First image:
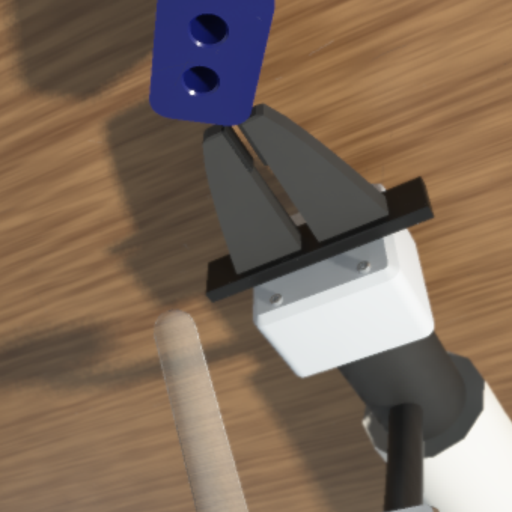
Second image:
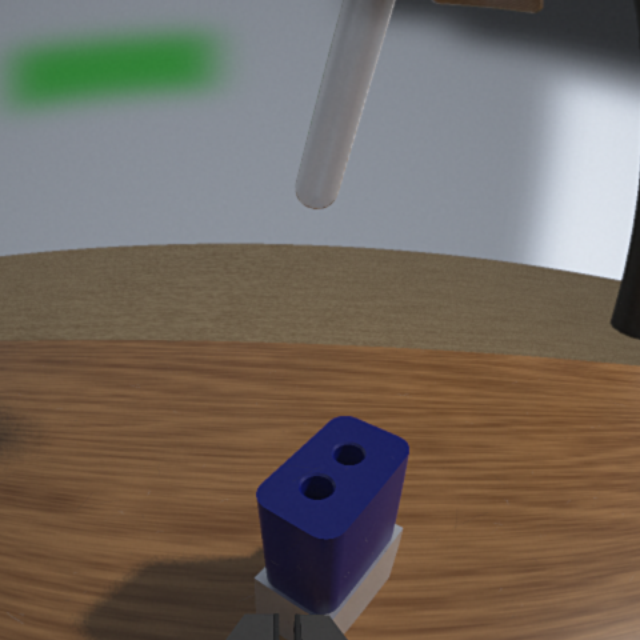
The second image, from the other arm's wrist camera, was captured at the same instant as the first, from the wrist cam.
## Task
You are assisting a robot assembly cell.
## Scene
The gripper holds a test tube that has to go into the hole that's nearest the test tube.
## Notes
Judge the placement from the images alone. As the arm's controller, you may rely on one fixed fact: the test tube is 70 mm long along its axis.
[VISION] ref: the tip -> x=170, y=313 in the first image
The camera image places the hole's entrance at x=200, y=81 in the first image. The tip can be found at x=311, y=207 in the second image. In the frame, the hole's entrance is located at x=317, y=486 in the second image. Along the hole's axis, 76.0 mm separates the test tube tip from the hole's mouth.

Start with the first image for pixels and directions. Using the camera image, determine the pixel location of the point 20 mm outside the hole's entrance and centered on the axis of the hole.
x=196, y=132
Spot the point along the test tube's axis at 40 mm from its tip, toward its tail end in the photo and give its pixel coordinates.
x=220, y=504
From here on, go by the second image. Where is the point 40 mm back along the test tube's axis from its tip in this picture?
x=365, y=12
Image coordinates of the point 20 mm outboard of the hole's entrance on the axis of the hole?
x=317, y=433
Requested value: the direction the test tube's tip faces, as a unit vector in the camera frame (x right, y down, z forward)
[-0.21, 0.69, 0.70]
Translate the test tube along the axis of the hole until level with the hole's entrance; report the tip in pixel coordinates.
x=314, y=478
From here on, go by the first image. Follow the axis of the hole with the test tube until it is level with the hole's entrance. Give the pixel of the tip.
x=192, y=74
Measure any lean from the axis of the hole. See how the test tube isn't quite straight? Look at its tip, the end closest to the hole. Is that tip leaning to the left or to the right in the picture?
Left
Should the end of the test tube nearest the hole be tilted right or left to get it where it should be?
right
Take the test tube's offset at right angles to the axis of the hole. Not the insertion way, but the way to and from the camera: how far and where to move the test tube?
2.2 mm farther from the camera
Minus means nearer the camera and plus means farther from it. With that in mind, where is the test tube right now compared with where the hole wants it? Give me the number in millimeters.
-2.2 mm
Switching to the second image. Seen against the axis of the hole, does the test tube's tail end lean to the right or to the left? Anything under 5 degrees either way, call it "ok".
right
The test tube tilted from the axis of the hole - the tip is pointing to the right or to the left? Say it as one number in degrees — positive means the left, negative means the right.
15
